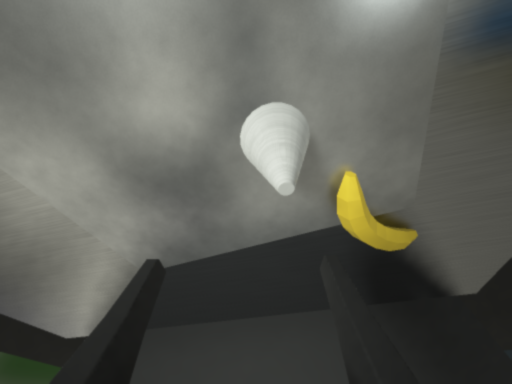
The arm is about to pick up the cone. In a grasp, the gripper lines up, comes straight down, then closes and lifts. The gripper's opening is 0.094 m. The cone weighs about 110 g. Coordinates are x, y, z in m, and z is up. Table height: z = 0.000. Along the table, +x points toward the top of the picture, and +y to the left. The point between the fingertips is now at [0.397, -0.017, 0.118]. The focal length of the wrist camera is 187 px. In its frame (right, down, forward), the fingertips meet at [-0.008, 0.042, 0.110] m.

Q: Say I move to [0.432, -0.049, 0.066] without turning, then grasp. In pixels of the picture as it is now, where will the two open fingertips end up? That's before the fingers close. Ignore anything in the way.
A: [222, 170] and [355, 167]

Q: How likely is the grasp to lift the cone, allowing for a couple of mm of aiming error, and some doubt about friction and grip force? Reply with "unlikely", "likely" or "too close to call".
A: likely

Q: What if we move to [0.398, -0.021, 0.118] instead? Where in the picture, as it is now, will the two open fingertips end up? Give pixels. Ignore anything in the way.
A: [168, 264] and [328, 261]

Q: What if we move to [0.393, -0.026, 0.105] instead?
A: [185, 250] and [327, 247]

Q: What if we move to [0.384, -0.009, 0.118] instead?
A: [156, 277] and [304, 274]
